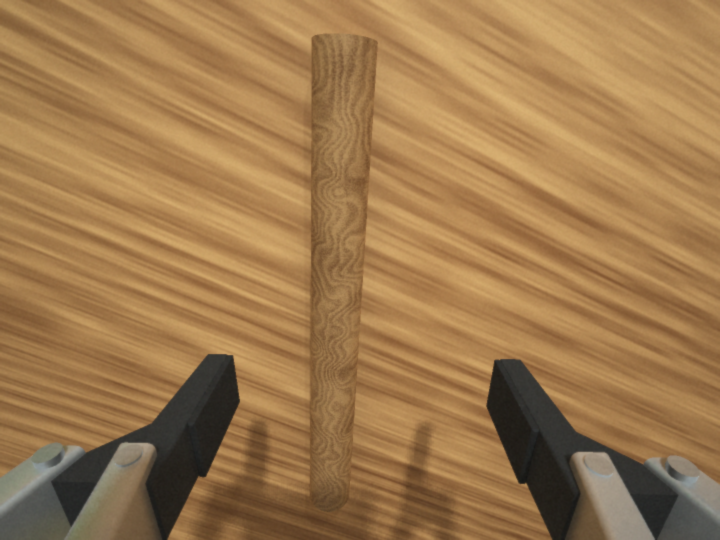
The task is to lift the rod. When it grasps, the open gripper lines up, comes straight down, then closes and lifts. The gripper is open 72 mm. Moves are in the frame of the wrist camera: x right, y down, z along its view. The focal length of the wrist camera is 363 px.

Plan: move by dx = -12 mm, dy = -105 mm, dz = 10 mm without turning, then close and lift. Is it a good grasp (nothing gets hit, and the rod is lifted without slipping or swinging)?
Yes.

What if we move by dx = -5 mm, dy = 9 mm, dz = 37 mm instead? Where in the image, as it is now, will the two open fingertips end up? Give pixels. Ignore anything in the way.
[257, 372] and [443, 376]
